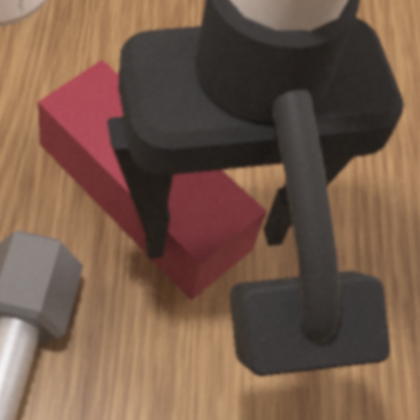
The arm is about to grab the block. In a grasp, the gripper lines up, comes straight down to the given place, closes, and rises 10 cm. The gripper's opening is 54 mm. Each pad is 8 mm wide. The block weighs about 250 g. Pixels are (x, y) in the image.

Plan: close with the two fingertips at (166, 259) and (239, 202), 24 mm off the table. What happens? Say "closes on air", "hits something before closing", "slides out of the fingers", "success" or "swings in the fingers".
success
